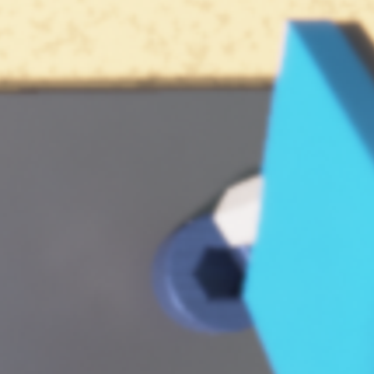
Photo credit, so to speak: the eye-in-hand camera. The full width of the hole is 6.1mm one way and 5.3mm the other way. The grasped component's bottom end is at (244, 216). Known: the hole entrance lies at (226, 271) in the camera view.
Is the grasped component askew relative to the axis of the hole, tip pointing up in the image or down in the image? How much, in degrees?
Hard to tell from this view: somewhere between 20.0° up and 12.0° down. I'd look again from closer, or from another side.

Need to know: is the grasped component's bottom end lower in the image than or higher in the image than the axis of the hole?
Higher

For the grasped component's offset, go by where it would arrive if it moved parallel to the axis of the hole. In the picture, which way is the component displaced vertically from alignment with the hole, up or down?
Up
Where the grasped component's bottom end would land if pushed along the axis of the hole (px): (210, 228)
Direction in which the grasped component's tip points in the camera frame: [-0.02, 0.13, 0.99]

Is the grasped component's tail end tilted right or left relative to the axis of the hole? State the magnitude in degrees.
Unclear from this view: probably between 27.0° left and 6.0° right. I'd look again from closer, or from another side.
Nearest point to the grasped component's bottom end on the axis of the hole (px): (262, 264)

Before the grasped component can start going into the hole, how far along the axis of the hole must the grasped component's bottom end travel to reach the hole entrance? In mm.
Unclear when looking along the axis: probably 0 to 18 mm. A look from the side would settle it.
